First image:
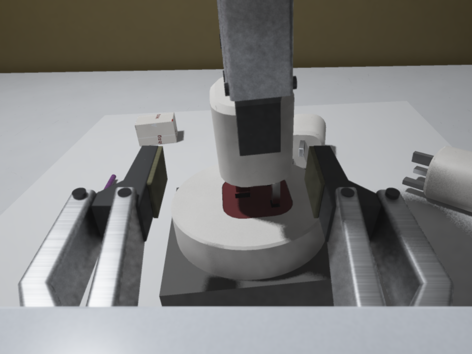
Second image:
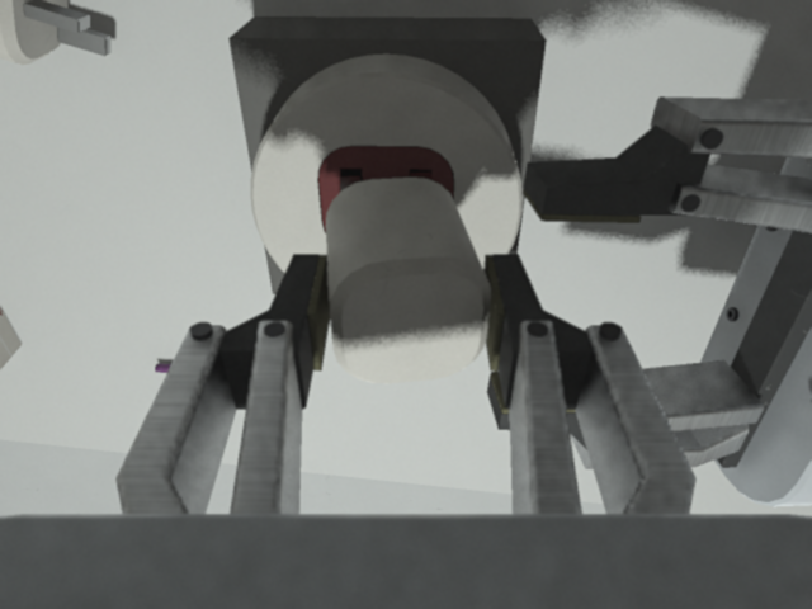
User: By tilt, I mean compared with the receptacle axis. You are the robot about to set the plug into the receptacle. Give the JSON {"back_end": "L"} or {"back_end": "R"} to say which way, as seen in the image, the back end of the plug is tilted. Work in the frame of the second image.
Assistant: {"back_end": "R"}
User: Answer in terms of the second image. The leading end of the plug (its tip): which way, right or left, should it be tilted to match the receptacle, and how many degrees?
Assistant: Right, 9°
